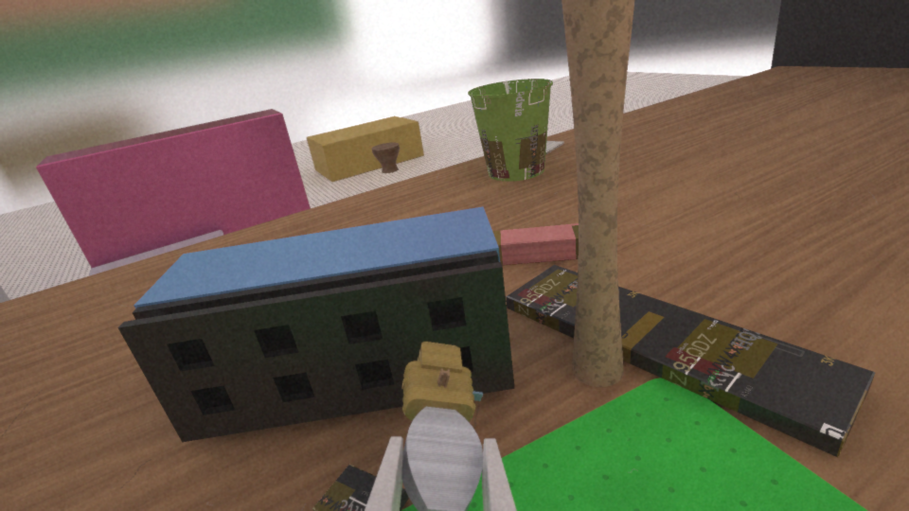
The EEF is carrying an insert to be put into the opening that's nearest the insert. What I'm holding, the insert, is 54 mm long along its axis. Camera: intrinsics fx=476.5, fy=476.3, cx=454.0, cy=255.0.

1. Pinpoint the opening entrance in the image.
(447, 314)
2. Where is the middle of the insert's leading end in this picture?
(436, 355)
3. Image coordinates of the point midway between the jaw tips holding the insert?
(442, 456)
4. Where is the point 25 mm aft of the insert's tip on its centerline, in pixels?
(439, 414)
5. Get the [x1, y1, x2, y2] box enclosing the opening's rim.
[427, 297, 466, 331]
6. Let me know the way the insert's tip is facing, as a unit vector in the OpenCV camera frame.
[-0.06, -0.48, 0.87]
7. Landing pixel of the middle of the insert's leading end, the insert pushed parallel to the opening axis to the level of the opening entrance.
(434, 319)
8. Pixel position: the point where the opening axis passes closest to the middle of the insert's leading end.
(451, 349)
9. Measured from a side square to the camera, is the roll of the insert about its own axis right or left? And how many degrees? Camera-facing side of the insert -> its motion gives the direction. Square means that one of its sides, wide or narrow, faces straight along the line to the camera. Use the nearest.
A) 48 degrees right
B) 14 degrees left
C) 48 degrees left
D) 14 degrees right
D
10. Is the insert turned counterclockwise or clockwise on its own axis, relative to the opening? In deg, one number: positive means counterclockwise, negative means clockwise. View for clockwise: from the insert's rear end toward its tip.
-21
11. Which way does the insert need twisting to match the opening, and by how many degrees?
Counterclockwise, 21°
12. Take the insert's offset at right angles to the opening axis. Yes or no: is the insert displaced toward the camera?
No
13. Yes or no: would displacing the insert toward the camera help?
Yes
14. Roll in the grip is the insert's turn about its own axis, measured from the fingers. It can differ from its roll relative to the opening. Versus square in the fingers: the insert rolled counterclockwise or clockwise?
Clockwise
